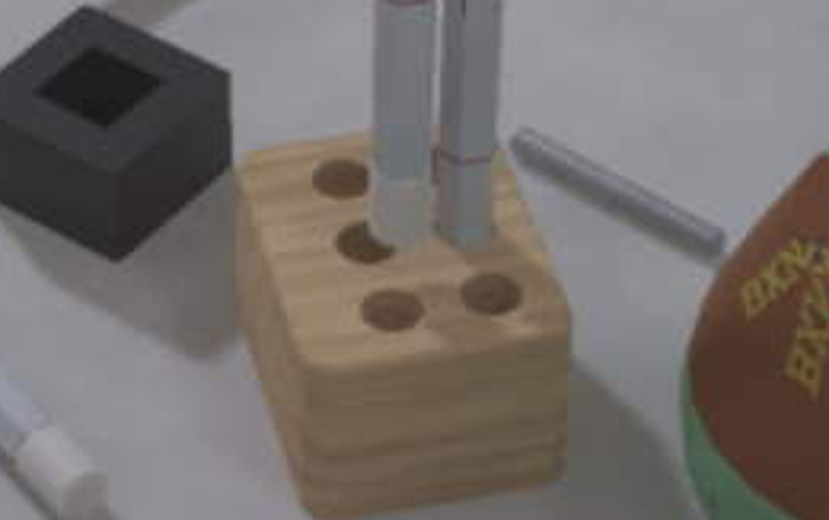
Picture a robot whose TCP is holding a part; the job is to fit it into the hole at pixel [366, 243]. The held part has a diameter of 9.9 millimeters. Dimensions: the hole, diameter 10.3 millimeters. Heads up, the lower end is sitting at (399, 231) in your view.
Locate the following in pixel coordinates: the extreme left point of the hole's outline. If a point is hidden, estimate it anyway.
(335, 242)

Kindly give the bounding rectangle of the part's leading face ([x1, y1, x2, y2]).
[375, 215, 423, 247]

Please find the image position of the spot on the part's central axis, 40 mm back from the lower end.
(404, 37)

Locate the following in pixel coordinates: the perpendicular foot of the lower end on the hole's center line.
(367, 211)

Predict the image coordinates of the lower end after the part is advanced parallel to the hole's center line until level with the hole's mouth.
(398, 262)

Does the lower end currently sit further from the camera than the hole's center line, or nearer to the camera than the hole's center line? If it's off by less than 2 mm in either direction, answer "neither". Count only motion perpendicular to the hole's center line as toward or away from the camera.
Nearer

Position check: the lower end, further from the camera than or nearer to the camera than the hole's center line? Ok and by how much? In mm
Nearer, 4.6 mm
